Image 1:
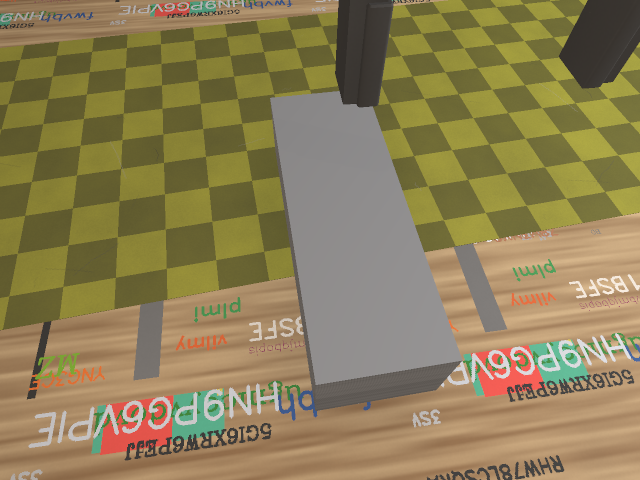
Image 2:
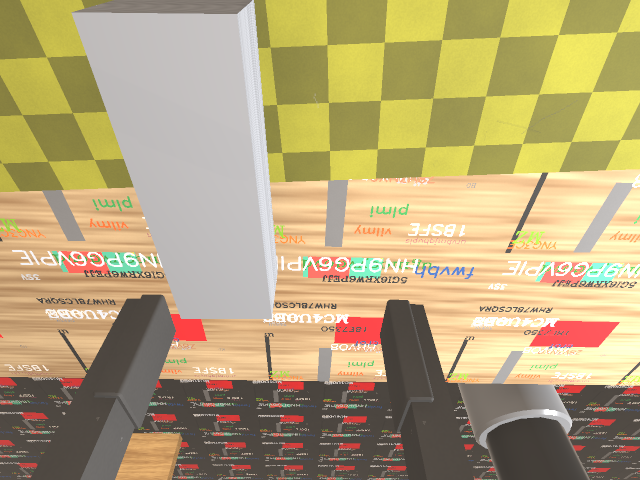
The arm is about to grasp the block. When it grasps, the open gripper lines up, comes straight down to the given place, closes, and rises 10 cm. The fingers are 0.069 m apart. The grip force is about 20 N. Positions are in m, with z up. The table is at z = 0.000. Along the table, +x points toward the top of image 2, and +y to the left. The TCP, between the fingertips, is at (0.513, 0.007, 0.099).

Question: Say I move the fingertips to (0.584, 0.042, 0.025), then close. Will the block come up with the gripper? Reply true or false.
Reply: true

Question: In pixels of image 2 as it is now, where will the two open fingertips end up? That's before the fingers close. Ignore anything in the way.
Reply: (84, 21) and (278, 28)

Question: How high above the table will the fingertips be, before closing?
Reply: 0.025 m

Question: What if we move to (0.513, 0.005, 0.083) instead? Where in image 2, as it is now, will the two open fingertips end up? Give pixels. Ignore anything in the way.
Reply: (189, 278) and (381, 283)

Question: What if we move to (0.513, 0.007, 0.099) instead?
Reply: (169, 313) and (381, 317)

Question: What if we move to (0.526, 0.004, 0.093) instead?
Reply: (173, 272) and (392, 277)

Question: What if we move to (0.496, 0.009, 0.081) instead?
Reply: (191, 305) and (367, 308)

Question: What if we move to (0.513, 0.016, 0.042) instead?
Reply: (190, 213) and (345, 217)

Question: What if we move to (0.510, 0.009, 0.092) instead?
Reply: (173, 302) and (373, 306)

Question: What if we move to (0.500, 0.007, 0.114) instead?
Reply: (166, 377) and (385, 380)
